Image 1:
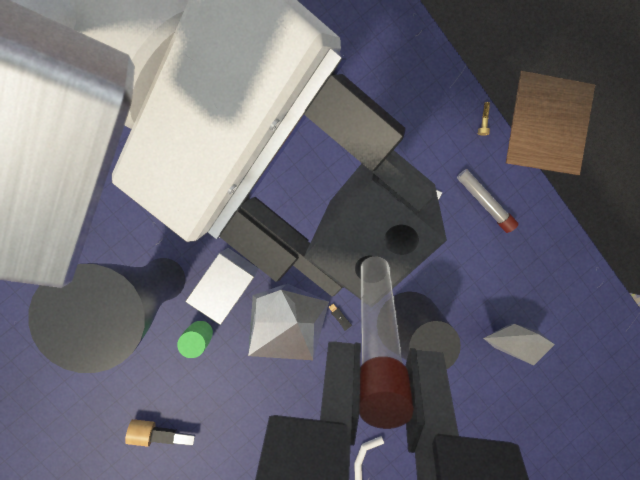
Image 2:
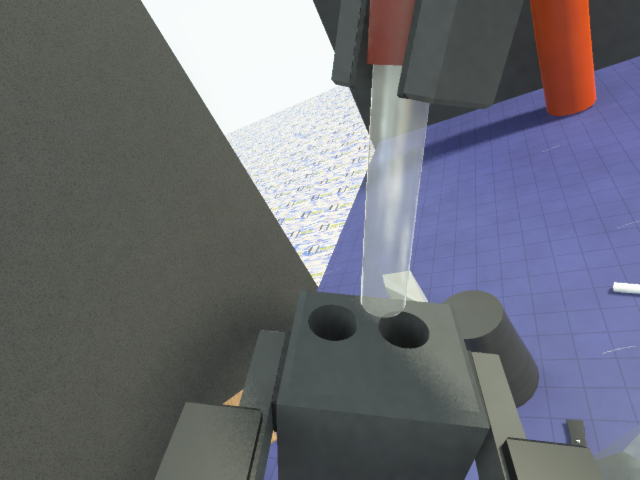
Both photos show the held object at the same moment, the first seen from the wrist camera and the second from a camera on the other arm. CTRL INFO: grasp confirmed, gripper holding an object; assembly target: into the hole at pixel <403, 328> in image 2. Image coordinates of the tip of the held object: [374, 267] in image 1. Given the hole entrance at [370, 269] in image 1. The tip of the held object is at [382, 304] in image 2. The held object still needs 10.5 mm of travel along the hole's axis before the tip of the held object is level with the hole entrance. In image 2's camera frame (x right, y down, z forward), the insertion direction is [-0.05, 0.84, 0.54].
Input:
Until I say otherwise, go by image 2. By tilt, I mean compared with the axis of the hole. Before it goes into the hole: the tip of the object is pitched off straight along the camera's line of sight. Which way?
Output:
Toward the lens
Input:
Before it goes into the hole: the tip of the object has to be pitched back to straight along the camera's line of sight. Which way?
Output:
Away from the lens
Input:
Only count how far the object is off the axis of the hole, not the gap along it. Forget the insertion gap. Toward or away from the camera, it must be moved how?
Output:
Away from the camera
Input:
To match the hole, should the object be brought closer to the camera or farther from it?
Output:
Farther
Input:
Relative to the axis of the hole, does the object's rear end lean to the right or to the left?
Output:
Left
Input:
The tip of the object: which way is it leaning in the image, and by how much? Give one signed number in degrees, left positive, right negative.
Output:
-4°
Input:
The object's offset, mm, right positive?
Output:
-6.6 mm
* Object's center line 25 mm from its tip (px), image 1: [377, 305]
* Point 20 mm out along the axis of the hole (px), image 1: [366, 296]
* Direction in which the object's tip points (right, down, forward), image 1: [0.09, -0.46, 0.88]
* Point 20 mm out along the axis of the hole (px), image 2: [417, 270]
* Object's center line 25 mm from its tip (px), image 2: [390, 213]
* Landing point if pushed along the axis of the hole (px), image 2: [377, 334]
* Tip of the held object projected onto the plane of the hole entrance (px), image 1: [376, 254]
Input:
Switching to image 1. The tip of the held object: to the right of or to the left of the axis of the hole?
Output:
Right
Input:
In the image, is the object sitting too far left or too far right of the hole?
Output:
Right
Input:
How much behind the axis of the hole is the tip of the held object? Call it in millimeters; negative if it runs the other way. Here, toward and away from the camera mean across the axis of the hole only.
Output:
-7.8
